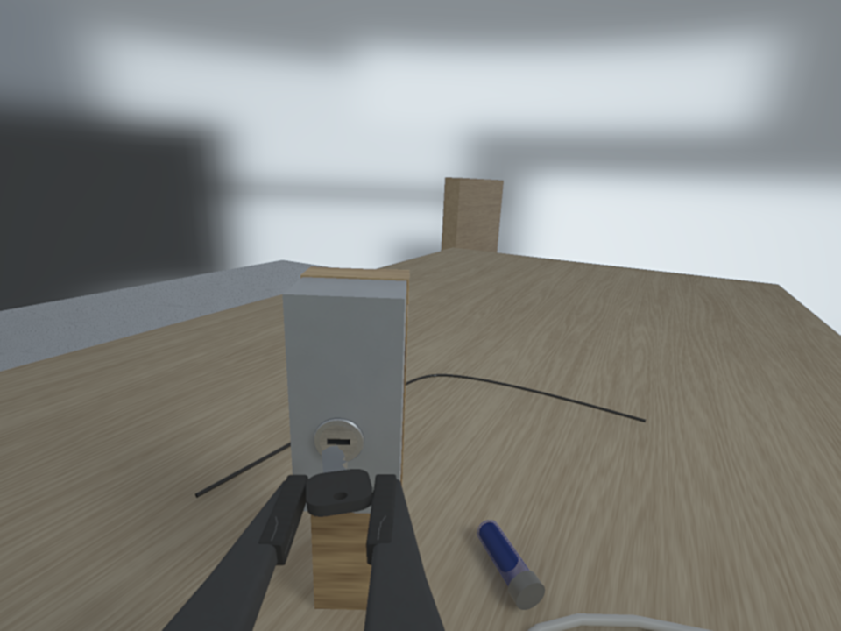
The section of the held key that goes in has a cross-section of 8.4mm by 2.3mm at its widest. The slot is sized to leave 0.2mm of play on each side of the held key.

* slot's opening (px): [338, 441]
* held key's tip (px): [333, 449]
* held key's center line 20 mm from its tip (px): [337, 476]
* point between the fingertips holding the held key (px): [342, 483]
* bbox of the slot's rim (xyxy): [326, 438, 350, 445]
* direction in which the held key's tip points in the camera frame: [-0.24, -0.14, 0.96]
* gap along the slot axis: 9.3 mm
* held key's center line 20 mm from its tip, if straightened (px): [322, 486]
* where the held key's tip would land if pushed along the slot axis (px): [338, 434]
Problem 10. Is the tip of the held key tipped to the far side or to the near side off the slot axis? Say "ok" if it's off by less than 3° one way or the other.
far side
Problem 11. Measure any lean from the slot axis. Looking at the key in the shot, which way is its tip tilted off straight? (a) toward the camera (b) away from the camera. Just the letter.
b
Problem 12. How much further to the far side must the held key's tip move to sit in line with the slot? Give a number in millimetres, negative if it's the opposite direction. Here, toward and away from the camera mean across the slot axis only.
+2.9
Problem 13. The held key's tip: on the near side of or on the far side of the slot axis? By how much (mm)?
2.9 mm to the near side
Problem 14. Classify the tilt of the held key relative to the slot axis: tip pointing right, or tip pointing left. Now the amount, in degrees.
10° left
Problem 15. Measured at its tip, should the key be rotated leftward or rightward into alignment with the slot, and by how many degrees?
Rightward, 10°
